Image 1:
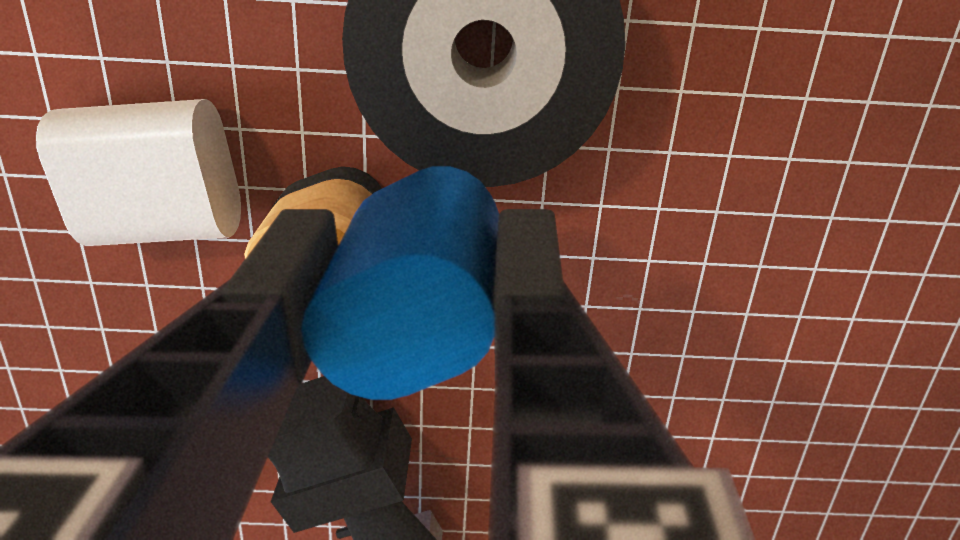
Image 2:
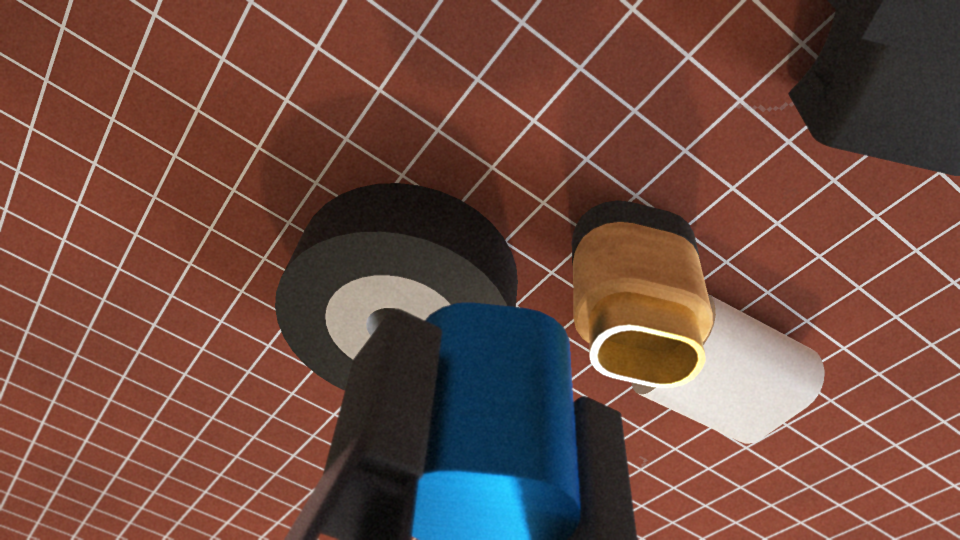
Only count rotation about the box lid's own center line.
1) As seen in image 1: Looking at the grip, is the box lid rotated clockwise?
no
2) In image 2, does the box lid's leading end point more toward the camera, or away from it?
away
